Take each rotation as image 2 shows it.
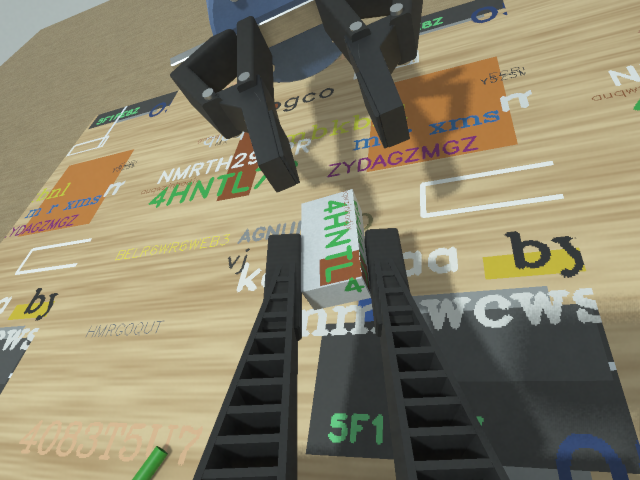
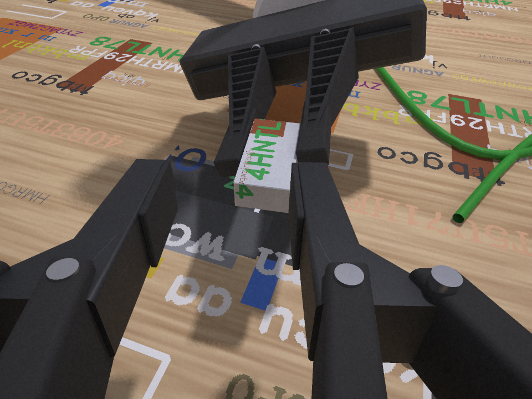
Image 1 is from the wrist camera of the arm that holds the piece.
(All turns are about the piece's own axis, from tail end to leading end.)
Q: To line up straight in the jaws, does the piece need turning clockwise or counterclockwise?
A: counterclockwise
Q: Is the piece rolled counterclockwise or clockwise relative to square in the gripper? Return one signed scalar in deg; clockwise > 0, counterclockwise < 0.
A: 17
